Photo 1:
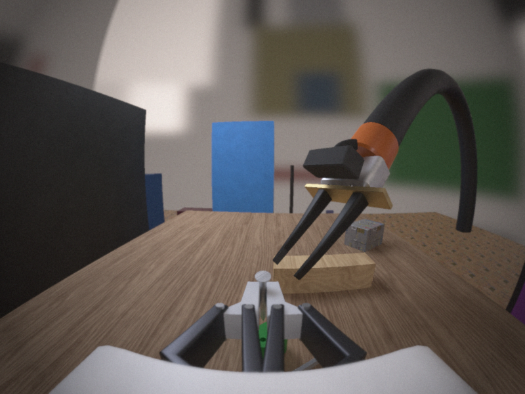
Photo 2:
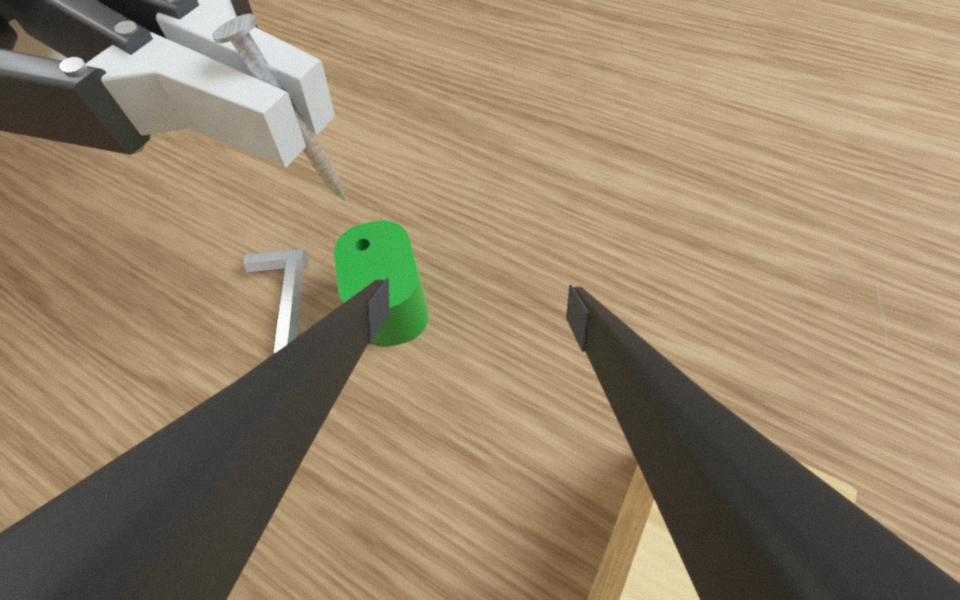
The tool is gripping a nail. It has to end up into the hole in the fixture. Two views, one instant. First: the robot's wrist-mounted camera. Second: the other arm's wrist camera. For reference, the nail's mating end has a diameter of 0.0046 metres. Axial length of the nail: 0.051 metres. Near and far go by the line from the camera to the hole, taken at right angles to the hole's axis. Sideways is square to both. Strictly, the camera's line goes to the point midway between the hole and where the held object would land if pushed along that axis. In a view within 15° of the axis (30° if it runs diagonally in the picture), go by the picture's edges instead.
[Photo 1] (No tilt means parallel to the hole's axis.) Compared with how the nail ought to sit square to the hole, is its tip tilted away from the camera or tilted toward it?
Away from the camera

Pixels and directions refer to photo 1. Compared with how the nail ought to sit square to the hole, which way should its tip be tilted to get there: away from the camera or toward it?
Toward it
